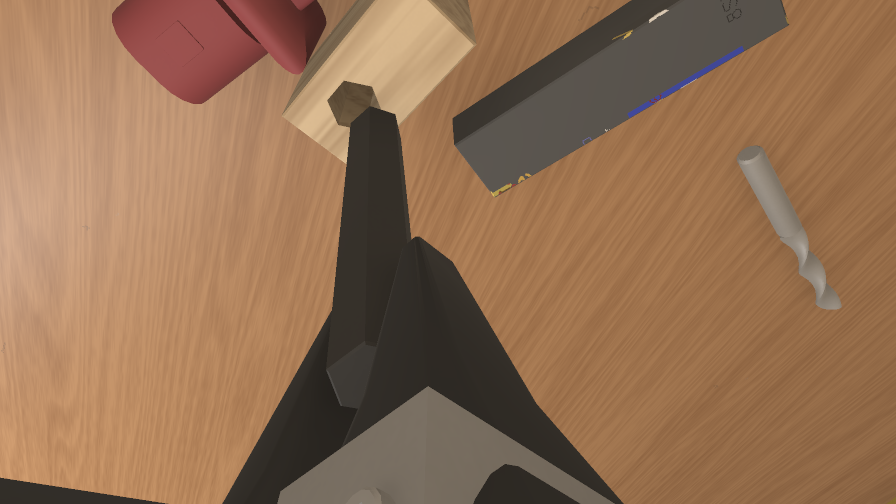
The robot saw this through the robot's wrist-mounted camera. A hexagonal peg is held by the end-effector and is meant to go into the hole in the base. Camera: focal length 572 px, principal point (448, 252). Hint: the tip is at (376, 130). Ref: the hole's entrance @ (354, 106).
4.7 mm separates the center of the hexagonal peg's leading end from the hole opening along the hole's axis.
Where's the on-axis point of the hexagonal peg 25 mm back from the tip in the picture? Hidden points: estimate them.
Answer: (376, 166)

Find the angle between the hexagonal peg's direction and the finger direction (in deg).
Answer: 7

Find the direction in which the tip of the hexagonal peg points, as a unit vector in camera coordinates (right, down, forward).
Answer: [-0.11, -0.54, 0.84]

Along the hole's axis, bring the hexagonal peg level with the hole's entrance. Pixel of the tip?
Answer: (377, 123)

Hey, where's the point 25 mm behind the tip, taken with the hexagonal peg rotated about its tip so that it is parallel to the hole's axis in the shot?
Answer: (368, 174)

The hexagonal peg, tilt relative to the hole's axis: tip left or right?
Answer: left

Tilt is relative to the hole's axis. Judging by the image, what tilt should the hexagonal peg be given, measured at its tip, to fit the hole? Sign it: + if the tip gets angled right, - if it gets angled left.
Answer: 3°

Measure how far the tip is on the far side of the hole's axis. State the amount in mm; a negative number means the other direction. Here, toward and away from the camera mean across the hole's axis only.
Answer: 3.4

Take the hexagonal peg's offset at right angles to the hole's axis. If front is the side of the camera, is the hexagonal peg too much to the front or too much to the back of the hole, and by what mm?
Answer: Too much to the back, 3.4 mm.

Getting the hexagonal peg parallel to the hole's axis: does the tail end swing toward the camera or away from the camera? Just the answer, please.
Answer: away

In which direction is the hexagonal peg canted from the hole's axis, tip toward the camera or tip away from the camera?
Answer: away

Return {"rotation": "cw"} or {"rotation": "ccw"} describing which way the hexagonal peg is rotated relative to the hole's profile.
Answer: {"rotation": "cw"}

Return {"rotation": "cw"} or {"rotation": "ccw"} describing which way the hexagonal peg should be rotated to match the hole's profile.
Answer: {"rotation": "ccw"}
